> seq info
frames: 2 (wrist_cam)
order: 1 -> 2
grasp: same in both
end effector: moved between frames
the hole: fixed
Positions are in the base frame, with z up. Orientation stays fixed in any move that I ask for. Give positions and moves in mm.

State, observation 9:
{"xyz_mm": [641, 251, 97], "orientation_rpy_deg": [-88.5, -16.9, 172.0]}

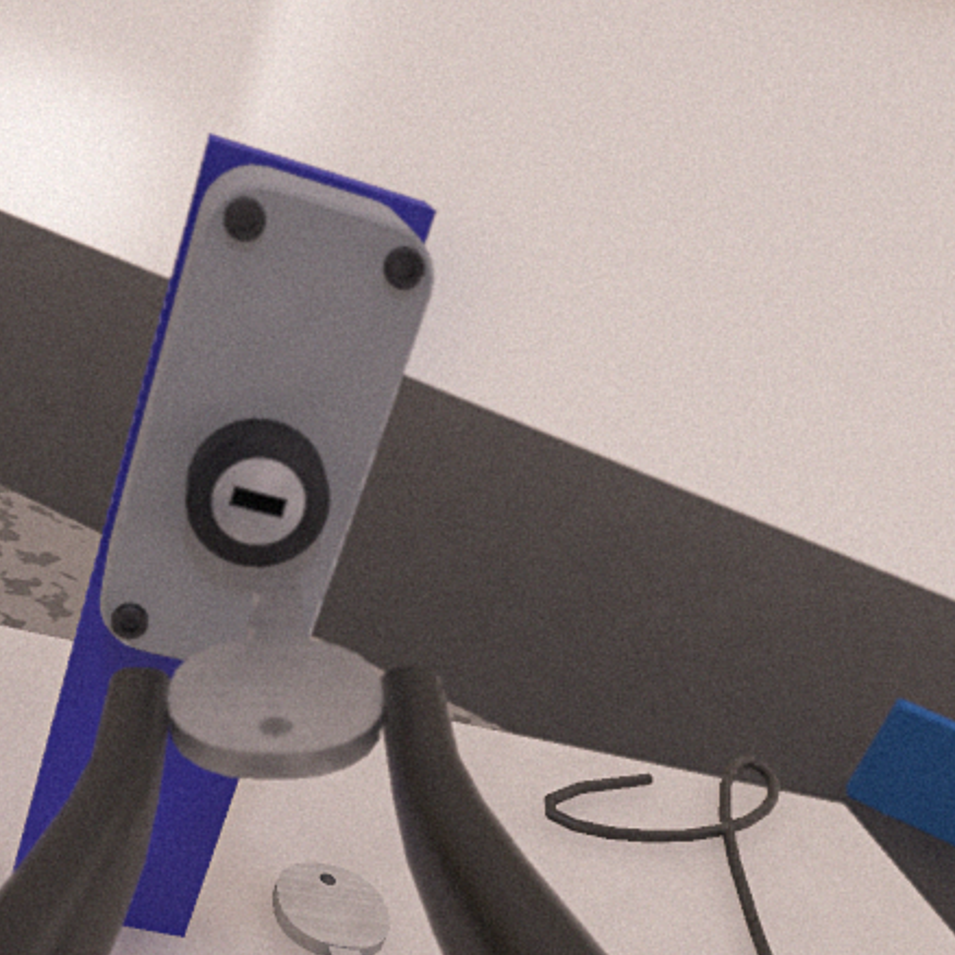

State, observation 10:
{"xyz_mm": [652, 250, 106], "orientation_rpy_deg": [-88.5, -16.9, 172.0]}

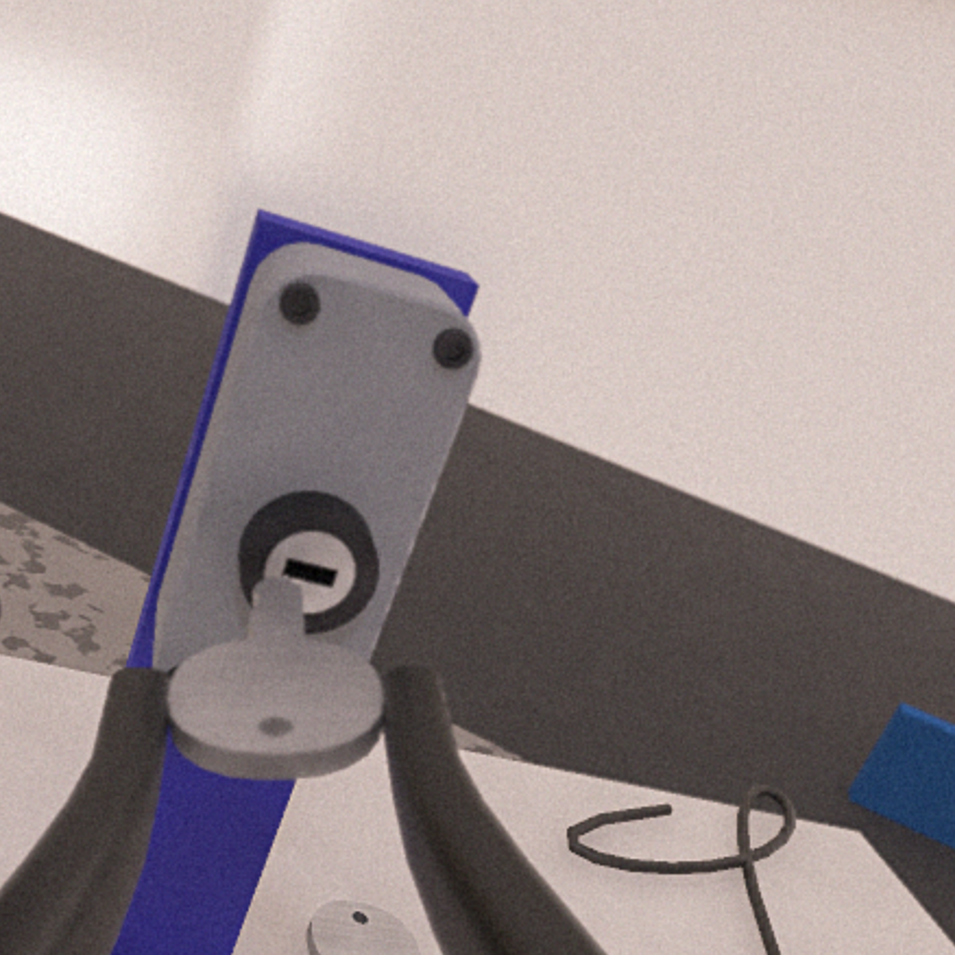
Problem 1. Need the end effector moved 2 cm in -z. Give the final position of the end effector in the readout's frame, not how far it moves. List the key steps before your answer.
Now at [652, 250, 106]
Move by [0, 0, -20]
x: 652 + 0 = 652
y: 250 + 0 = 250
z: 106 - 20 = 86
Answer: [652, 250, 86]
